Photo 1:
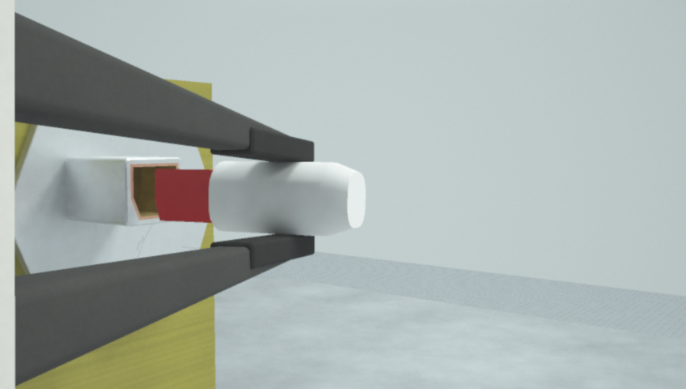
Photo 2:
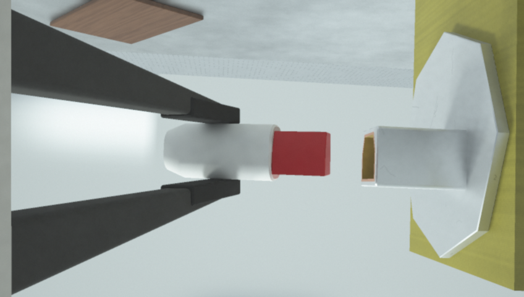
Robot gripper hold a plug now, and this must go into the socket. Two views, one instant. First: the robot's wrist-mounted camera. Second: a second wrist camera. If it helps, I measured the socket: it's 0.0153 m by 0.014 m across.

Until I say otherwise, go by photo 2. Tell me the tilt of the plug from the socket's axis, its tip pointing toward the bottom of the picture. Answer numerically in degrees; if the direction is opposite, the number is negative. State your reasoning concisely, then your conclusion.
Tip at (328, 154)
50 mm back along its center line: (177, 150)
If it were straight, that would be at (165, 146)
The difference has a component of 2.9 px toward the bottom of the picture
At about 3.15 px/mm, that's 2.9 / 3.15 = 0.9 mm
Its rear end leans asin(0.9 / 50) = 1° that way, so its tip points toward the top of the picture
Answer: -1
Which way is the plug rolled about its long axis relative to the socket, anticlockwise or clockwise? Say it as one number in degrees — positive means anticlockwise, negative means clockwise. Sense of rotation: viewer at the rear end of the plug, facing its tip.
-3
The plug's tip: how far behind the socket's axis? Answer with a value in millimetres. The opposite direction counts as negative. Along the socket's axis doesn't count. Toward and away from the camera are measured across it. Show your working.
Photo 2: tip at (328, 154), socket at (368, 157)
Photo 1: tip at (170, 194), socket at (155, 190)
Let g be the gap along the axis, d the offset away from photo 2's camera, and s the offset downward in photo 2
s ≈ -0.5 mm
In photo 2 it looks 12.3 mm out along the axis: 0.97 g + 0.25 d = 12.3
In photo 1 it looks 3.9 mm out along the axis: 0.63 g + 0.77 d - 0.03 s = 3.9
Solving: g = 14.4 mm, d = -6.8 mm
Answer: -6.8
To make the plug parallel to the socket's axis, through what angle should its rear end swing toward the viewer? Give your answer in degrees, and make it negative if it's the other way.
16
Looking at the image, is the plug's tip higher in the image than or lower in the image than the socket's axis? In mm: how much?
higher, 0.5 mm
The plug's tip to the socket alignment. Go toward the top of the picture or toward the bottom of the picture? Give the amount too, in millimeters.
down, 0.5 mm
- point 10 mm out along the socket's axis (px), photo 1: (179, 192)
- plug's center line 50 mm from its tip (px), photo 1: (349, 199)
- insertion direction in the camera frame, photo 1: [-0.81, -0.04, 0.59]
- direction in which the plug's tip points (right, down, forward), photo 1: [-0.94, -0.02, 0.34]
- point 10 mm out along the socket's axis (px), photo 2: (337, 155)
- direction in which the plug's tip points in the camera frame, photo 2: [0.97, 0.02, -0.23]
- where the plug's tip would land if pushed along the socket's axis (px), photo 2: (373, 156)
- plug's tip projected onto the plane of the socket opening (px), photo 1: (136, 192)
